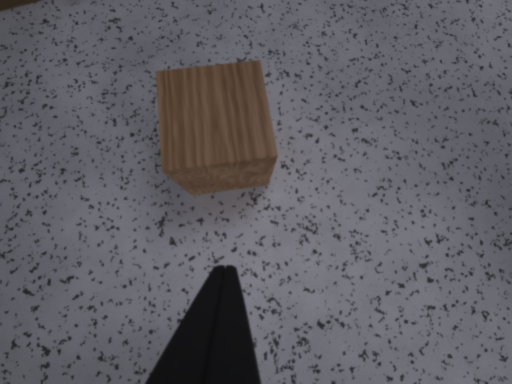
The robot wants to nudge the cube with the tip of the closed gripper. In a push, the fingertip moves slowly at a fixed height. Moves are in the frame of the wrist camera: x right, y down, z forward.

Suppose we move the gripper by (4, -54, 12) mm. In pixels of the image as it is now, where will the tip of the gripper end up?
(237, 144)

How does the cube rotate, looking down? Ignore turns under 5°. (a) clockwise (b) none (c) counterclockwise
c

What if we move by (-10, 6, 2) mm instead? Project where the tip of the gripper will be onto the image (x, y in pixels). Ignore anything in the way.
(201, 284)

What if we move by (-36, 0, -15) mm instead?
(111, 286)

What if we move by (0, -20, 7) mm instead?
(227, 218)
